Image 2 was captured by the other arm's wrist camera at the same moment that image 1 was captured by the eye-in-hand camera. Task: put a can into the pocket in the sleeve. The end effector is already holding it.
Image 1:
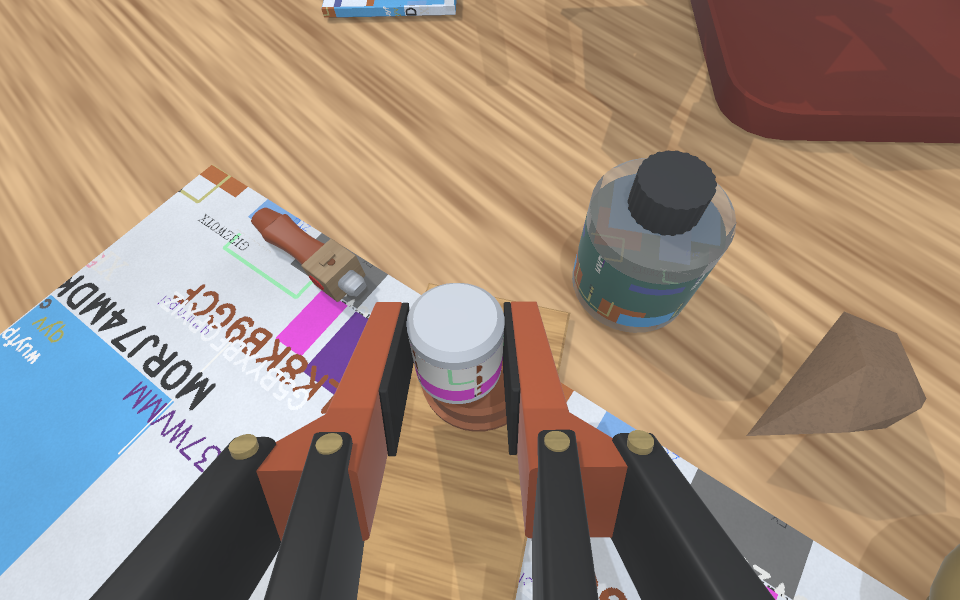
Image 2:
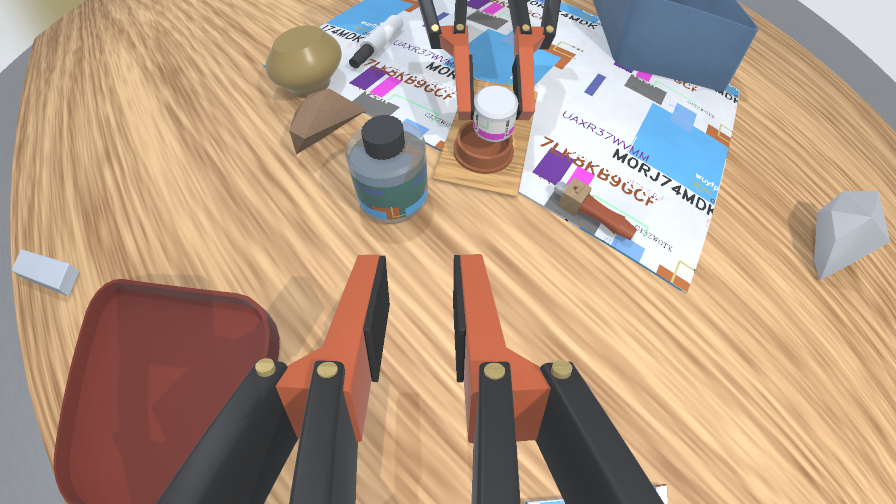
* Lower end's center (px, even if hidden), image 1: (459,367)
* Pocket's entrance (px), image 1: (477,360)
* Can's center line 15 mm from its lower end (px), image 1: (457,341)
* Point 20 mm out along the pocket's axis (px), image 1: (474,335)
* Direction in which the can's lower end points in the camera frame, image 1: [-0.01, 0.61, 0.79]
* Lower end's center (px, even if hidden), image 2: (493,126)
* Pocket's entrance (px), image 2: (484,138)
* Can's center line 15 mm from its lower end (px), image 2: (495,112)
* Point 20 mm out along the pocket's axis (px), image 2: (487,115)
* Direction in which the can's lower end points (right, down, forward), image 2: [0.03, 0.32, 0.95]
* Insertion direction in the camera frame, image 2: [-0.01, 0.48, 0.88]
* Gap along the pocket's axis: 5.9 mm
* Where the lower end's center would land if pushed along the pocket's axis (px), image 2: (492,133)
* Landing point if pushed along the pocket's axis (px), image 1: (460,374)

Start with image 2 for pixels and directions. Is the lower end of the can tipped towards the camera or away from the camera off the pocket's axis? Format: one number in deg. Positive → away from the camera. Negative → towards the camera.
+9.9

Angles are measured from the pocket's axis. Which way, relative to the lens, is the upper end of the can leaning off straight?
Toward the lens

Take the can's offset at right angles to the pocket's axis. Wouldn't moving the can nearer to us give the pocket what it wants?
Yes
